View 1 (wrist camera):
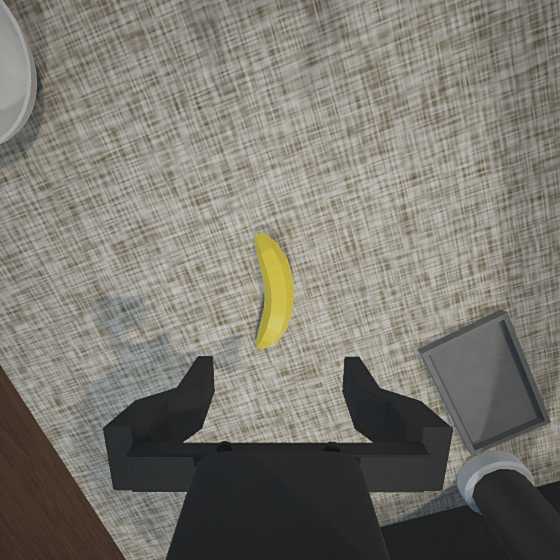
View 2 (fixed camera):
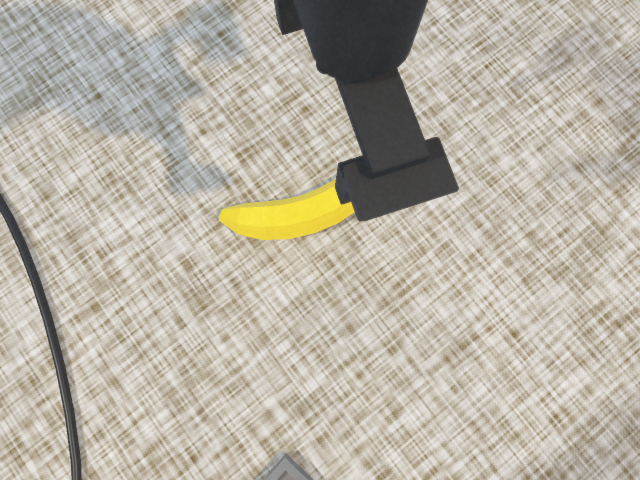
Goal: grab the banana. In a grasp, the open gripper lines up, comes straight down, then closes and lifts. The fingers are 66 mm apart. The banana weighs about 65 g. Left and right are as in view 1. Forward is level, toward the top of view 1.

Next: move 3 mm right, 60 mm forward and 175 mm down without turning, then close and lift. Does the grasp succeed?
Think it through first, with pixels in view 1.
Open fingertips: [249, 226] and [314, 226]
Their height above the table: 17 mm
Way in: clear.
Between the pads: nothing. They close 5 mm short of it.
Answer: No.
